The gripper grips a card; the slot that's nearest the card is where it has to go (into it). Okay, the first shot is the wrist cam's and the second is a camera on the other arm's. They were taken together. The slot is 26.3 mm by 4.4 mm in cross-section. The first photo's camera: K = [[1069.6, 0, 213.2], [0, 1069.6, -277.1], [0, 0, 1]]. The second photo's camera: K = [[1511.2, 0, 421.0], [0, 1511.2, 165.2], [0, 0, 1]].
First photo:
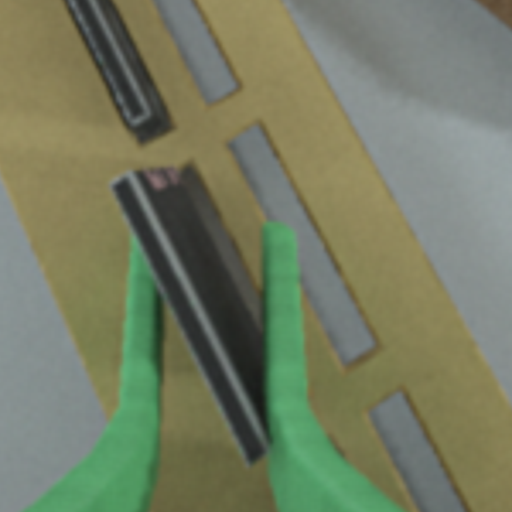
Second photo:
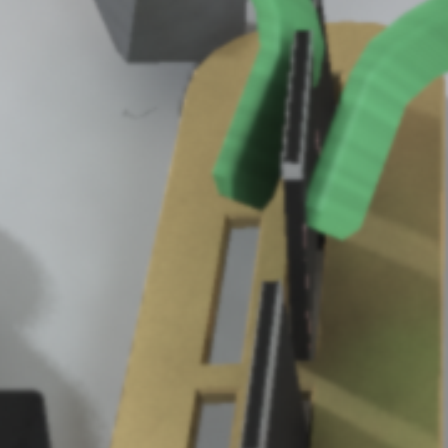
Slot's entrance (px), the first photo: (230, 285)
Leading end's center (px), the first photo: (218, 271)
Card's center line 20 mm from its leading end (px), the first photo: (200, 294)
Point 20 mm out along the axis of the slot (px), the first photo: (233, 306)
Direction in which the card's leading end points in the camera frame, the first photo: [0.09, 0.37, 0.93]
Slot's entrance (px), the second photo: (304, 281)
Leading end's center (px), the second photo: (306, 288)
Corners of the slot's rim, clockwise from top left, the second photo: (295, 213), (327, 211), (314, 357), (278, 359)
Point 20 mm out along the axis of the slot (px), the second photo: (284, 162)
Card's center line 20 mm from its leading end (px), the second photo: (301, 172)
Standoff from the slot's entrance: 1 mm
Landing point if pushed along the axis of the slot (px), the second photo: (306, 291)
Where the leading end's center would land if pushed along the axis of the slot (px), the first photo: (218, 271)
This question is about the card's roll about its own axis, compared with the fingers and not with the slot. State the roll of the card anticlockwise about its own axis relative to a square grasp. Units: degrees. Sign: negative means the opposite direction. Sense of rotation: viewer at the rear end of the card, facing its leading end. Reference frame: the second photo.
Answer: 30.2
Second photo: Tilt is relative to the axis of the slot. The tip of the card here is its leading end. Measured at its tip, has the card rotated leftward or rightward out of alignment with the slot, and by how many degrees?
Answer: Leftward, 4.7°
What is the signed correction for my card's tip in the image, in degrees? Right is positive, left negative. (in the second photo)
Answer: 4.7°
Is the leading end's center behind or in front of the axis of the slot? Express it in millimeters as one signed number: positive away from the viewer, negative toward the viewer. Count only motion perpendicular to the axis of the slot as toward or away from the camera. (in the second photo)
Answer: -2
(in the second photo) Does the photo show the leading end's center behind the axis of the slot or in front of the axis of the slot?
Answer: In front
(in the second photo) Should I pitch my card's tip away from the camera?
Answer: No.
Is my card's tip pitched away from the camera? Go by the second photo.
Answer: Yes.
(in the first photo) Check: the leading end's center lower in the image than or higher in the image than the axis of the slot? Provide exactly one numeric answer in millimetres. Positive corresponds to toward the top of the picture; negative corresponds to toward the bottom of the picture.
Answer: 1
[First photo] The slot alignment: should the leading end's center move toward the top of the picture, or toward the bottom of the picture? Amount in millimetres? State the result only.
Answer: 1 mm down
